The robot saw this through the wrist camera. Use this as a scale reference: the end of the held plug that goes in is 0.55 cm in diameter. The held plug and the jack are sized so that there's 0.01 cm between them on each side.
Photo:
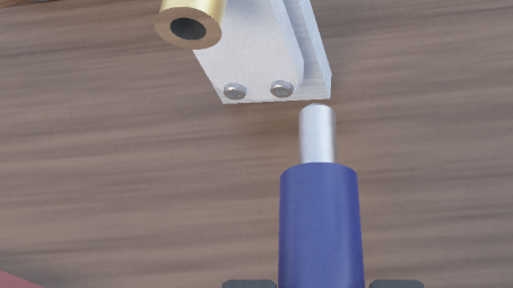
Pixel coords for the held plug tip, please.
(317, 109)
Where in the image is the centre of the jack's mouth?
(188, 29)
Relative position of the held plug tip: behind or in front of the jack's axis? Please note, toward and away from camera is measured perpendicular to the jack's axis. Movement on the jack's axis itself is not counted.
behind
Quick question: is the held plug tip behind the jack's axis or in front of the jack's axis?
behind
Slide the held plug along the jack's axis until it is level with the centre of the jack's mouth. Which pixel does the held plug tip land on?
(320, 60)
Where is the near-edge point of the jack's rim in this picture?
(188, 17)
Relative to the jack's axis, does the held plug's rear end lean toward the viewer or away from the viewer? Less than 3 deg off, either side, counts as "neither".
neither
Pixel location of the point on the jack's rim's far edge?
(188, 39)
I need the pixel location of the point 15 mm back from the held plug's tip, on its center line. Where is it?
(319, 207)
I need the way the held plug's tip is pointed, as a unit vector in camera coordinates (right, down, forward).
[-0.01, -0.77, 0.64]
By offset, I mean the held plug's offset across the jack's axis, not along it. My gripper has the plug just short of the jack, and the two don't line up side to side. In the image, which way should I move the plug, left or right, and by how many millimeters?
Left, 21.5 mm
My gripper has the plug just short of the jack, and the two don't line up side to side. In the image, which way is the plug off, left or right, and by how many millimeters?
Right, 21.5 mm
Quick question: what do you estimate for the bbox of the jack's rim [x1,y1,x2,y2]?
[169, 17, 206, 40]
